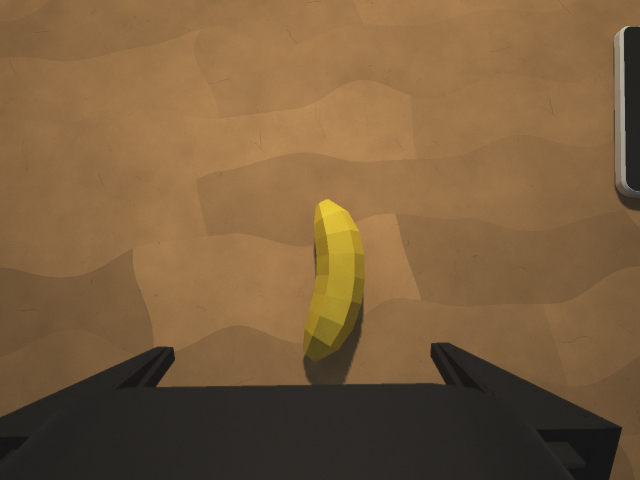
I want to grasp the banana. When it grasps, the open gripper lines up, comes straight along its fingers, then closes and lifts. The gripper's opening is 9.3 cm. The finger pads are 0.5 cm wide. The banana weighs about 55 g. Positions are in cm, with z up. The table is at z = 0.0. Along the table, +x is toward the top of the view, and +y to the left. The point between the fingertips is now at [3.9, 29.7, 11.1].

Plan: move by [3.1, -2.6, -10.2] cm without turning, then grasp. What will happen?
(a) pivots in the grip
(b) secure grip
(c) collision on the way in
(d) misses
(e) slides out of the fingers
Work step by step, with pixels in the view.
Open fingertips: [282, 284] and [418, 281]
Their height above the table: 0.9 cm
Way in: clear.
The fingers overlap it by 2.2 cm from their tips.
Width at the pads: 3.2 cm
Once gripped, the pads press on it about 5° from head-on.
Weight: about 55 g
Center of mass: [335, 277]
The pads can hold that.
Answer: b
